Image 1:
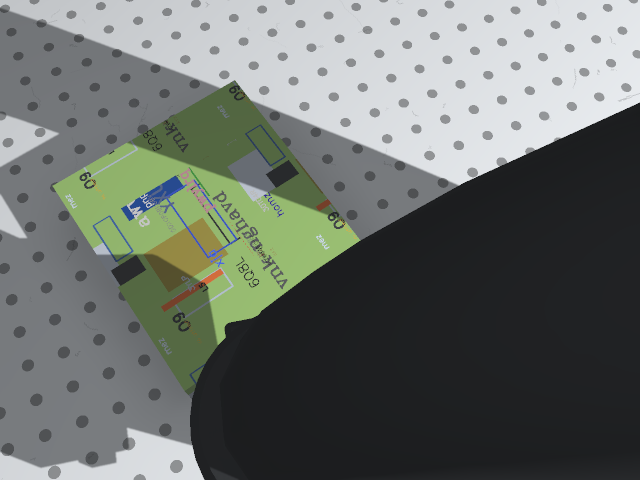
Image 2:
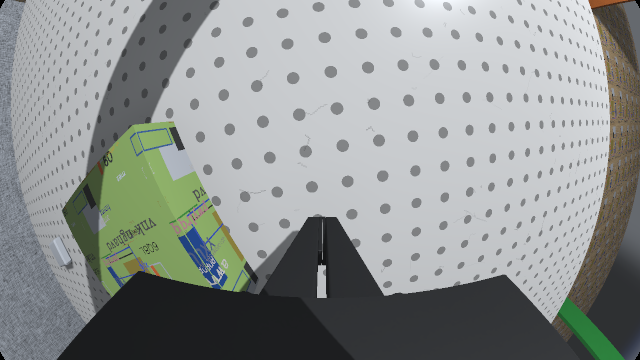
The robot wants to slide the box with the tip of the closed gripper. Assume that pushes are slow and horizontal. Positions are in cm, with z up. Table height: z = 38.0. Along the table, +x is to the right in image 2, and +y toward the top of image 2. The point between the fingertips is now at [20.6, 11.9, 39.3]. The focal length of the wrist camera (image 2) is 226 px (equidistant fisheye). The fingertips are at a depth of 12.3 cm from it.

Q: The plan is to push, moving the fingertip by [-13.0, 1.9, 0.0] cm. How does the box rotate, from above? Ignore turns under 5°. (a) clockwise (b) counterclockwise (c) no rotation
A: b

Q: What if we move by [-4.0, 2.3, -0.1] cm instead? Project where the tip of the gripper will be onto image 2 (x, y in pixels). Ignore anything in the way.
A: [247, 182]

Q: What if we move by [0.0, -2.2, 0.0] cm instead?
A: [322, 255]

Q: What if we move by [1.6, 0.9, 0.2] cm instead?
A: [352, 208]
